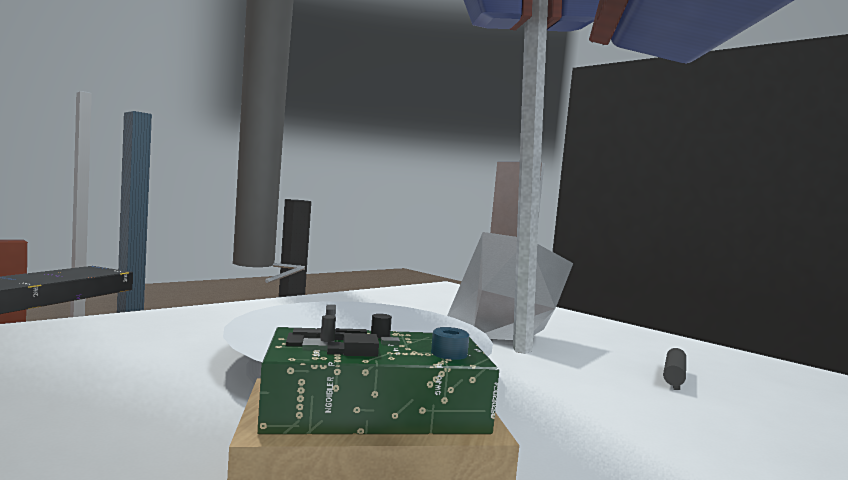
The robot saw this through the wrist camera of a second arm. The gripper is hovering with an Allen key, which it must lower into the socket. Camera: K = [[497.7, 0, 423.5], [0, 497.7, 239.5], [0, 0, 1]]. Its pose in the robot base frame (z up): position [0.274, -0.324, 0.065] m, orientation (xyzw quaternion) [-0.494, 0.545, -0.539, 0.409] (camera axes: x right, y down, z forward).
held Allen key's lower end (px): (522, 350)
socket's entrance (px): (451, 331)
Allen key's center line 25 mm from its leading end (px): (527, 226)
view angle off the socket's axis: 75.1°
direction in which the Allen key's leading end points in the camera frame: [-0.01, 0.99, 0.15]
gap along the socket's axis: 0.51 cm
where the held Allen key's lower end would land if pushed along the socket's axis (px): (519, 375)
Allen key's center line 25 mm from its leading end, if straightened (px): (535, 225)

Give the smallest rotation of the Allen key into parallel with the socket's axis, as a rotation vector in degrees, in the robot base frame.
[5, 3, 0]

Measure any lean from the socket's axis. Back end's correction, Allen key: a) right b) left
a

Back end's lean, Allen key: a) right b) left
b

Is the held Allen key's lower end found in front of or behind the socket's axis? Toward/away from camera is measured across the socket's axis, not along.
in front

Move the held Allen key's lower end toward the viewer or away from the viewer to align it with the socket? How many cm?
away, 2.69 cm

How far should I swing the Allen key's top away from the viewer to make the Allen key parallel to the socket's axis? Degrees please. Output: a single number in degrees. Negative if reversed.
4.7

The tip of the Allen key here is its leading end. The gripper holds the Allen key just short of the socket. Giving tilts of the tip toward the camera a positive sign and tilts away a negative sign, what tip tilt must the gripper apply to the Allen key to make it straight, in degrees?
+4.7°

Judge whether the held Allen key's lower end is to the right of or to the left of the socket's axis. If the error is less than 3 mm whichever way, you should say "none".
right

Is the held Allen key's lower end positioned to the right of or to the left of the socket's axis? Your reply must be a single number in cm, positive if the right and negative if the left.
1.62
